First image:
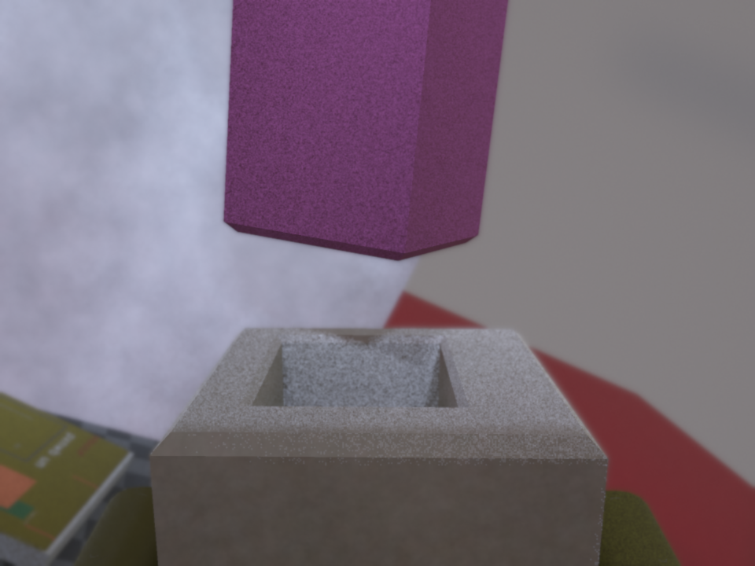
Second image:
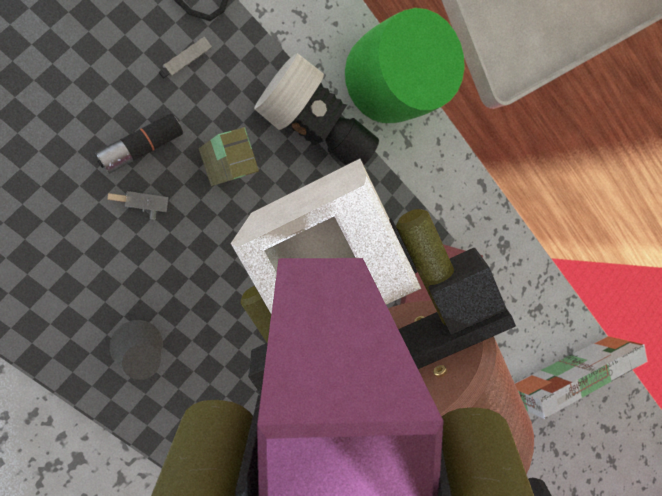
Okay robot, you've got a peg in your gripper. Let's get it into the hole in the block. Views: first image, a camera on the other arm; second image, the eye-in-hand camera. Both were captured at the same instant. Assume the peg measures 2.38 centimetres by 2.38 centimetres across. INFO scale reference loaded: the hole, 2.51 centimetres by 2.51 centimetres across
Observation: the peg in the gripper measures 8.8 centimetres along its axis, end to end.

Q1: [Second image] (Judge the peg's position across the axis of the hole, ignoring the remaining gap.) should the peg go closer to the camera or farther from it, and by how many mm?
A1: closer to the camera, 2.6 mm

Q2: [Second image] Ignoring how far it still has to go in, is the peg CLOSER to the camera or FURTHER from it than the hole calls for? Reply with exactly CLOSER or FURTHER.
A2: FURTHER

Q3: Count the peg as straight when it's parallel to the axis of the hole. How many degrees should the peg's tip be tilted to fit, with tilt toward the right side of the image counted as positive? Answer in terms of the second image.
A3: 4°

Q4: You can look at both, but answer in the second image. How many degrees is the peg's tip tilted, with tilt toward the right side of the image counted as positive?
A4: -4°

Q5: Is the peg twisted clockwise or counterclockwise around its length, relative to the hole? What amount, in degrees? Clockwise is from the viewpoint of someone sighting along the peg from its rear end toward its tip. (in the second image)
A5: clockwise, 27°

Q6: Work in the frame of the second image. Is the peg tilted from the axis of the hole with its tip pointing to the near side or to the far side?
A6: far side

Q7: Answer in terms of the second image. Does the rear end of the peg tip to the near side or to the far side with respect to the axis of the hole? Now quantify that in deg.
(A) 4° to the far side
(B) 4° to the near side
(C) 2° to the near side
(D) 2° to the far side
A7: B

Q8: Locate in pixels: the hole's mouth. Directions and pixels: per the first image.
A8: (358, 365)

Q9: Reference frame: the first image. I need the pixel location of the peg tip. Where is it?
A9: (358, 238)

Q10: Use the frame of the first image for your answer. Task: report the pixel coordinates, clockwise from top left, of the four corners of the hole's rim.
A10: (281, 336), (440, 337), (459, 404), (249, 402)

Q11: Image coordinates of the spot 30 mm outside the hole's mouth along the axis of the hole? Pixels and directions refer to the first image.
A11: (357, 144)

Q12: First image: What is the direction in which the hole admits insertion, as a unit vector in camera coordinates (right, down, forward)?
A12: [0.00, 0.98, 0.22]

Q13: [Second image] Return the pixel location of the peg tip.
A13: (320, 297)

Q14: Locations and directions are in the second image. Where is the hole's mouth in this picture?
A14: (316, 268)

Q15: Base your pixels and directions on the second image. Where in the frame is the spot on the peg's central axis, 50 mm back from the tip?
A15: (331, 376)

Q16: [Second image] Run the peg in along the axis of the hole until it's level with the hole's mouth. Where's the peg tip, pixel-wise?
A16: (321, 276)

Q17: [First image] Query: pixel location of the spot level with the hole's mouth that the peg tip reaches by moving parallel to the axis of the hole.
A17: (358, 373)
